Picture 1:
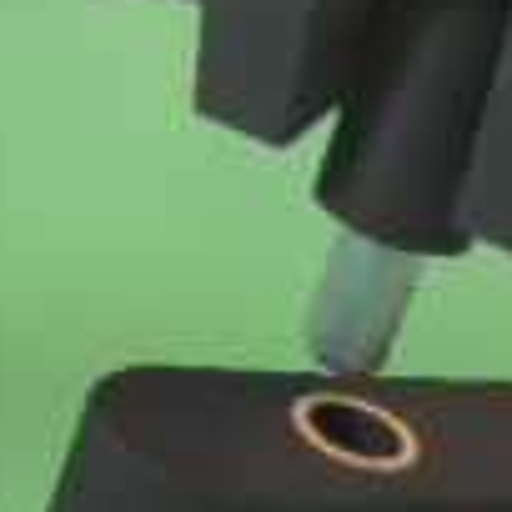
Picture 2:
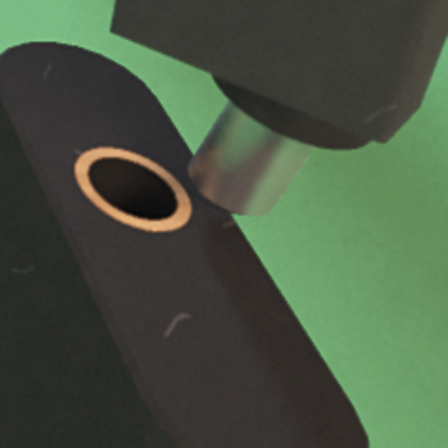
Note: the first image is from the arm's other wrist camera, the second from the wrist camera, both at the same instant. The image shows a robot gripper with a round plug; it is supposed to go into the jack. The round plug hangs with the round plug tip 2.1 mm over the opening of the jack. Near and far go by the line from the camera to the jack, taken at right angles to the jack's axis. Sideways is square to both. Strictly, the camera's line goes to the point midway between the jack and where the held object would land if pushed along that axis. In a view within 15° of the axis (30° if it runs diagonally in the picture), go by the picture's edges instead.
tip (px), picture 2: [225, 193]
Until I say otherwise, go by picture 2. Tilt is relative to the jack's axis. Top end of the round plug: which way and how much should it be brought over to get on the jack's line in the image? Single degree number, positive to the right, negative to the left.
-2°
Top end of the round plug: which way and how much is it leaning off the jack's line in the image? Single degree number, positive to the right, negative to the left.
2°
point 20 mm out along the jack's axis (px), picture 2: [211, 39]
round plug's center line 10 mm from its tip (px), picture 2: [271, 123]
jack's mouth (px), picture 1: [355, 430]
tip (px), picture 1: [338, 359]
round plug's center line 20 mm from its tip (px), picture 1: [414, 153]
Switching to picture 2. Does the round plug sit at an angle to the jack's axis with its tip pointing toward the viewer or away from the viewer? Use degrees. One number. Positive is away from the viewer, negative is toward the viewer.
0
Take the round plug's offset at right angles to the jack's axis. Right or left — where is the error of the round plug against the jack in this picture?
Right
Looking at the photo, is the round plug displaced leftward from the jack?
No
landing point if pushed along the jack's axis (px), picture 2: [217, 207]
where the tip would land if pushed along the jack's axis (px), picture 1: [330, 379]
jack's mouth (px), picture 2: [132, 188]
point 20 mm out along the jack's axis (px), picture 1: [438, 218]
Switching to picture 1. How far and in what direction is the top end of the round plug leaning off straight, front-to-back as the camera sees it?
2° away from the camera
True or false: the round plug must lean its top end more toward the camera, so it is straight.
True
